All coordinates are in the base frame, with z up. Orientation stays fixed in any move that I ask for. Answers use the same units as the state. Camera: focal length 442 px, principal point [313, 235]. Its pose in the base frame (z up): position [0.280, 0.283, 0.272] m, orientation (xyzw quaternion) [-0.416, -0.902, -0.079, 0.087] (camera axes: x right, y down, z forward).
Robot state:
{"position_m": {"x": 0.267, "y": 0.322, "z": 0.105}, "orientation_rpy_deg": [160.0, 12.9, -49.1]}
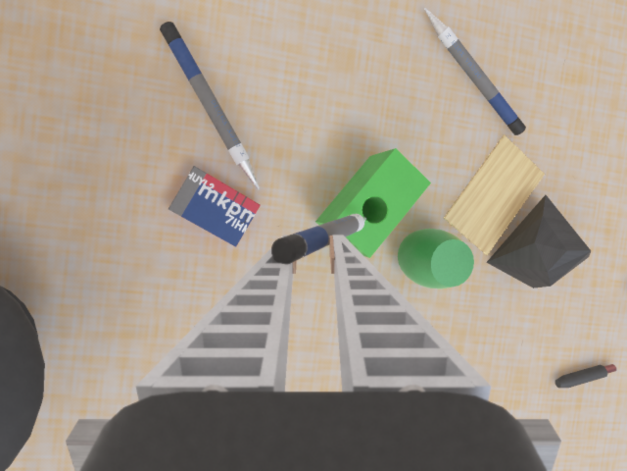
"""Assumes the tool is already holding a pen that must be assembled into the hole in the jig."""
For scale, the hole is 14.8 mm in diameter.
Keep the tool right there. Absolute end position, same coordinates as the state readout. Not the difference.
{"x": 0.267, "y": 0.322, "z": 0.105}
